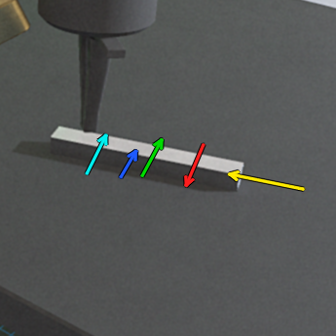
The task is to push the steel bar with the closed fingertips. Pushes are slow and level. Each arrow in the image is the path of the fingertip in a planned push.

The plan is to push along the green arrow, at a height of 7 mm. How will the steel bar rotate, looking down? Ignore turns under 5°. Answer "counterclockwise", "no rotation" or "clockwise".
counterclockwise
